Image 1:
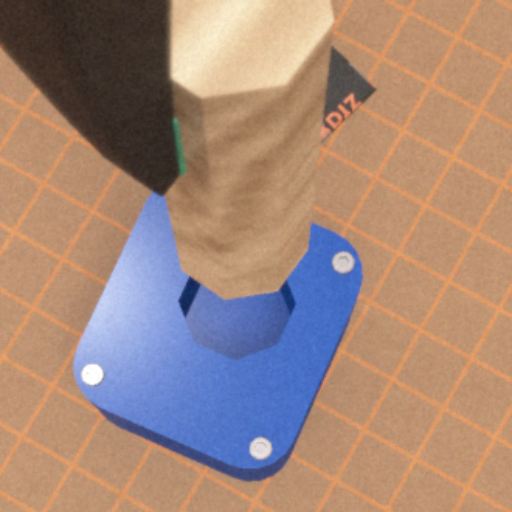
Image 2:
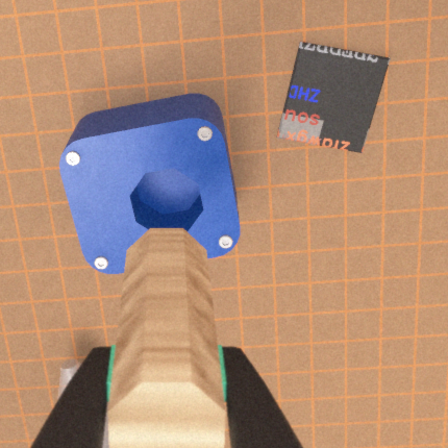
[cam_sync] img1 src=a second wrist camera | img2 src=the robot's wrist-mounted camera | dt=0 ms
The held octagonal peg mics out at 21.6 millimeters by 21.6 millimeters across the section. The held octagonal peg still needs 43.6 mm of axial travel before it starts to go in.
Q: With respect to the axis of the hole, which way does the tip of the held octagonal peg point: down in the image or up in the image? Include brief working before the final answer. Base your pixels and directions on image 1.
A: Tip at x=240, y=235
50 mm back along its center line: x=232, y=100
If it were straight, that would be at x=233, y=119
The difference has a component of 19.2 px up in the image
At about 7.52 px/mm, that's 19.2 / 7.52 = 2.6 mm
Its rear end leans asin(2.6 / 50) = 3° that way, so its tip points down in the image
Final answer: down
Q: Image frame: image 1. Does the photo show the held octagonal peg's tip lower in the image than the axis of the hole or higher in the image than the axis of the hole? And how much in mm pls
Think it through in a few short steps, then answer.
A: Tip at x=240, y=235, hole at x=237, y=302
Gap along the axis ≈ 43.6 mm
Pushed straight in, it lands at x=244, y=297
Its miss has a component of 5.3 px up in the image
Scale that way ≈ 4.73 px/mm
Offset = 5.3 / 4.73 = 1.1 mm
Final answer: higher, 1.1 mm
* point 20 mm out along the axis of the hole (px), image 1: x=234, y=277
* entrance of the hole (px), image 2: x=166, y=203
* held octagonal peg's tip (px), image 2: x=166, y=265
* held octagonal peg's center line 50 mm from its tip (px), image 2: x=166, y=363
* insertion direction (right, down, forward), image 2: [0.04, -0.43, 0.90]
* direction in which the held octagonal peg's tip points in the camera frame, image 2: [0.00, -0.40, 0.92]
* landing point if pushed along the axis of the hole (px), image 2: x=172, y=204
